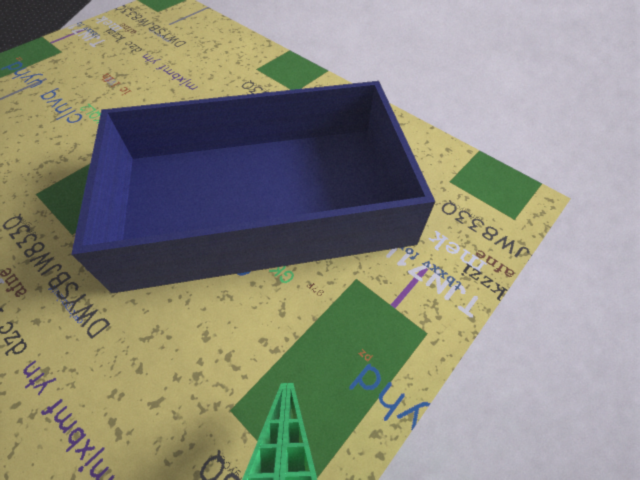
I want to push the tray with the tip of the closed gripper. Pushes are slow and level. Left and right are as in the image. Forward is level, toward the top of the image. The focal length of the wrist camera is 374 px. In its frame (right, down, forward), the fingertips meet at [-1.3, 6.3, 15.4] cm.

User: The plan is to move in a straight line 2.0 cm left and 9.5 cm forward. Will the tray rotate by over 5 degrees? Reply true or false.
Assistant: false

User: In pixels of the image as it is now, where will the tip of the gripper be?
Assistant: [260, 210]

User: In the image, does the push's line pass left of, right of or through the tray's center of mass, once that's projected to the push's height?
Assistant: Through it

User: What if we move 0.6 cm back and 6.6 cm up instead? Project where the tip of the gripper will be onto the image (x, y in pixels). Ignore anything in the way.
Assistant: [271, 361]

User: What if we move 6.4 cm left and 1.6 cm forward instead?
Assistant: [140, 353]

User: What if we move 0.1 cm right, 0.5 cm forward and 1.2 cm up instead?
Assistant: [288, 371]
